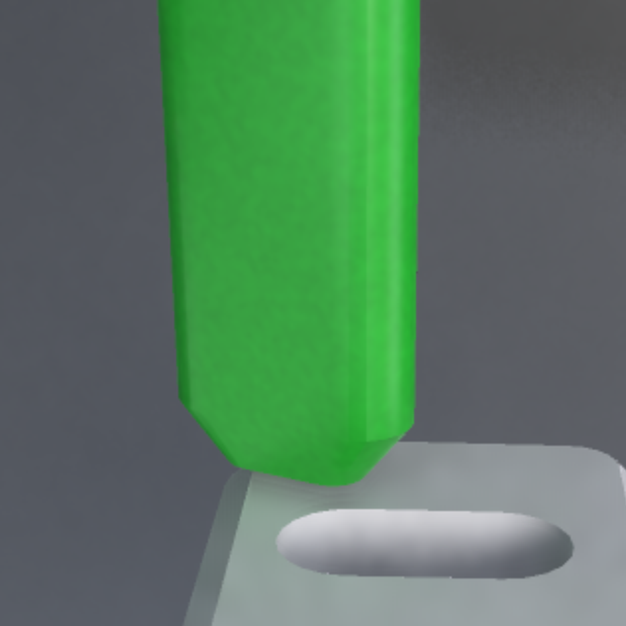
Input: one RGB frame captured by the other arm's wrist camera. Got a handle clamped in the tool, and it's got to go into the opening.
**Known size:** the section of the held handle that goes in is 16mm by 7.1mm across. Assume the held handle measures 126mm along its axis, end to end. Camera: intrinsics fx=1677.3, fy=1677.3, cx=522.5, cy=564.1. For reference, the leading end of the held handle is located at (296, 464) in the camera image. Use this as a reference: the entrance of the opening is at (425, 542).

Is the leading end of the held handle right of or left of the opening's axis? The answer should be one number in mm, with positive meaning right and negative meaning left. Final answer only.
-8

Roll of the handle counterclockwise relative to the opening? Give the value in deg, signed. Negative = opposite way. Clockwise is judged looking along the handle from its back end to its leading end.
-24

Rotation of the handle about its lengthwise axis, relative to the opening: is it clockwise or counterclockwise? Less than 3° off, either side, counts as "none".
Clockwise

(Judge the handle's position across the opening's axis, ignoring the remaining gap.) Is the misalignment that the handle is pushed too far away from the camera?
Yes

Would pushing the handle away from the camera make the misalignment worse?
Yes
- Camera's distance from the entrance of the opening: 10.2 cm
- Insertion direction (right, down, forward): [-0.04, 0.89, 0.45]
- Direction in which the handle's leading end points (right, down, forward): [-0.04, 0.89, 0.45]
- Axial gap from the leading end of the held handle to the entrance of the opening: 1 mm
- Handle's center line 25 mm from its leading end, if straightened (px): (288, 69)
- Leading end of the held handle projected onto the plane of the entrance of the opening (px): (296, 477)
